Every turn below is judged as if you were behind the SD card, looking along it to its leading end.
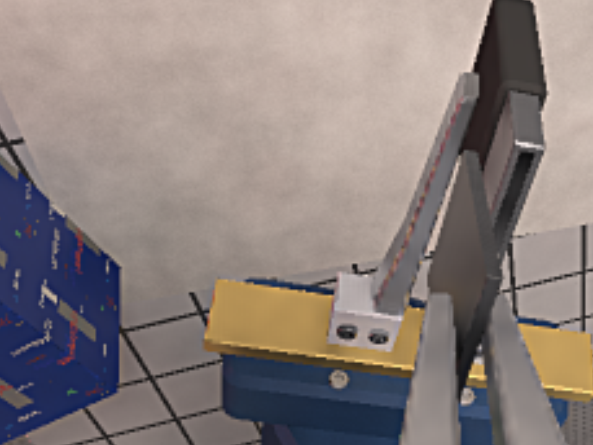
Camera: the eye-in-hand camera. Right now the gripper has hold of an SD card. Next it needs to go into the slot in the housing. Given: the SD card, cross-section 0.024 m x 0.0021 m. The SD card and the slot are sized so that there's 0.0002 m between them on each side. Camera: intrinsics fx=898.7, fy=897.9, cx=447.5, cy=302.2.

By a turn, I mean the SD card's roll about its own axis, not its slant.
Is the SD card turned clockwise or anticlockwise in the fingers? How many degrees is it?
clockwise, 13 degrees
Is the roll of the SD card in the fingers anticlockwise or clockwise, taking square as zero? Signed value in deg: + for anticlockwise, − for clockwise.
-13
